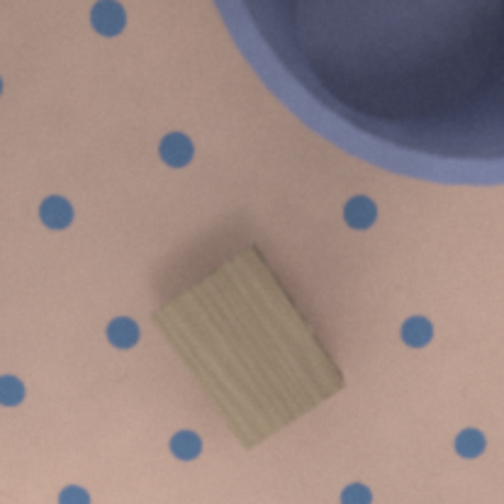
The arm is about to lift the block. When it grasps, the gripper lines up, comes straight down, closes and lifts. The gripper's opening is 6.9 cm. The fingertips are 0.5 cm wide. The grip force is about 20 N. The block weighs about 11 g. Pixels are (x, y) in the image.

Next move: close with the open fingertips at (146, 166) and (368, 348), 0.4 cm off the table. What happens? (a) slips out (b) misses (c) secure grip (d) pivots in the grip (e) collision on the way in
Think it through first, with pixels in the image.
Way in: clear.
The fingers overlap it by 1.2 cm from their tips.
They meet a corner or a slope.
That's too steep for friction to hold.
Answer: a
